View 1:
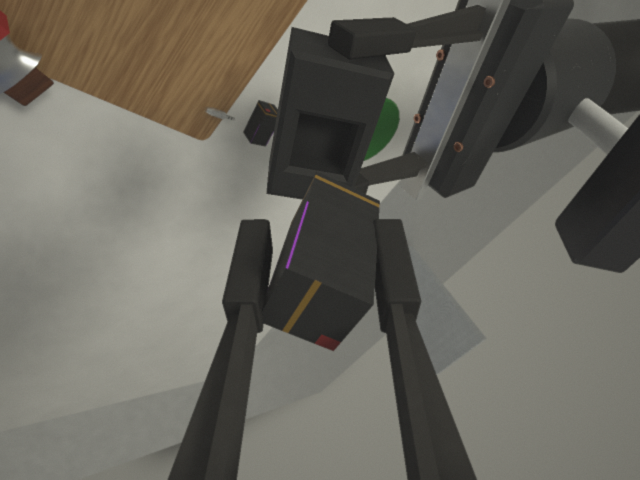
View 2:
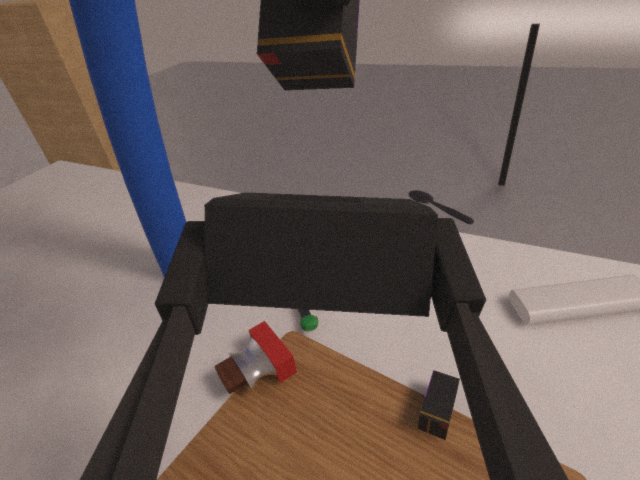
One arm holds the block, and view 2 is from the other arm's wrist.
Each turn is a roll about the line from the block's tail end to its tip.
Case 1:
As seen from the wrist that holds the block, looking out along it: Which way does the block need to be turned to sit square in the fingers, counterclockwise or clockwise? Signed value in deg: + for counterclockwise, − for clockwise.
24
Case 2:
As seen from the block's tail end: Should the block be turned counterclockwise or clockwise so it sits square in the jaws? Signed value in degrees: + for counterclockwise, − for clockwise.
24
